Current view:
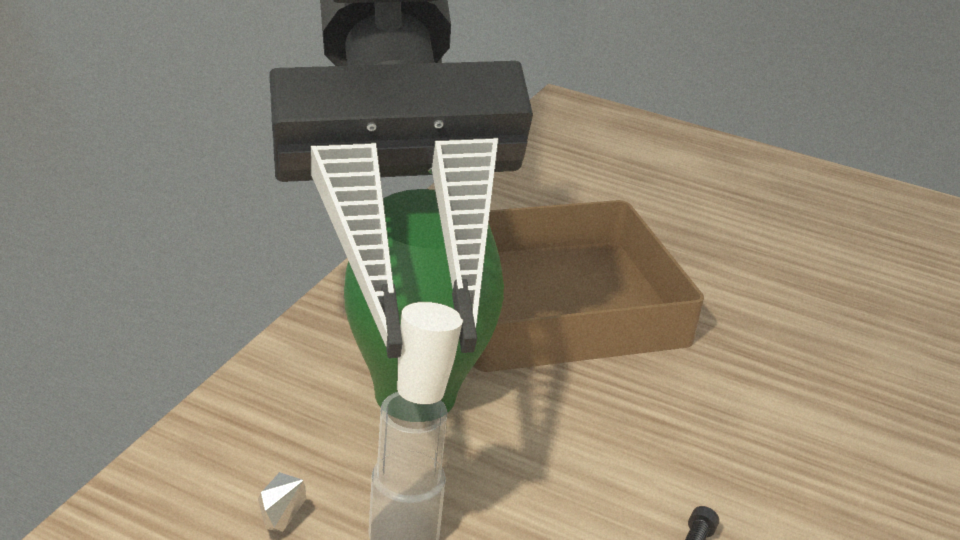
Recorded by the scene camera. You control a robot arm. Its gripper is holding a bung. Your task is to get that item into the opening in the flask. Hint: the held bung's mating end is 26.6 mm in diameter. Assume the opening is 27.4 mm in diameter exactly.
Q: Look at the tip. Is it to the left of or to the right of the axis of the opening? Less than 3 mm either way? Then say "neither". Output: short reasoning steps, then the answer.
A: Tip at (420, 391), opening at (414, 410)
Gap along the axis ≈ 24.4 mm
Pushed straight in, it lands at (417, 430)
Its miss has a component of 4.9 px to the right
Scale that way ≈ 2.03 px/mm
Offset = 4.9 / 2.03 = 2.4 mm
Answer: neither

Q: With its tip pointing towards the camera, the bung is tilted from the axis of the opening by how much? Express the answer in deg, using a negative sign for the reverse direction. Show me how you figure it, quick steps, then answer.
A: Tip at (420, 391)
30 mm back along its center line: (429, 336)
If it were straight, that would be at (424, 341)
The difference has a component of 5.7 px further from the camera
At about 1.29 px/mm, that's 5.7 / 1.29 = 4.4 mm
Its top leans asin(4.4 / 30) = 8° that way, so its tip points nearer to the camera
Answer: 8

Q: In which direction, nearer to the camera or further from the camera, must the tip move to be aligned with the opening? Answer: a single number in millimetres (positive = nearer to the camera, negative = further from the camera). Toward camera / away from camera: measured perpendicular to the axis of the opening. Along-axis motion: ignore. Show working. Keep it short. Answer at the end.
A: Tip at (420, 391), opening at (414, 410)
Gap along the axis ≈ 24.4 mm
Pushed straight in, it lands at (417, 430)
Its miss has a component of 19.8 px nearer to the camera
Scale that way ≈ 1.34 px/mm
Offset = 19.8 / 1.34 = 14.8 mm
Answer: -14.8

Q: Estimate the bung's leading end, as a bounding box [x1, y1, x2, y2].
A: [397, 379, 443, 404]

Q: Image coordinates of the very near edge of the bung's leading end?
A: (419, 403)

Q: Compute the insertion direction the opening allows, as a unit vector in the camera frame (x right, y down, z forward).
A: [-0.09, 0.84, 0.54]

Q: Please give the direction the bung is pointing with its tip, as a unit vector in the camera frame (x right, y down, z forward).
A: [-0.15, 0.90, 0.41]

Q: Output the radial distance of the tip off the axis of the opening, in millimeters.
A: 15.0 mm
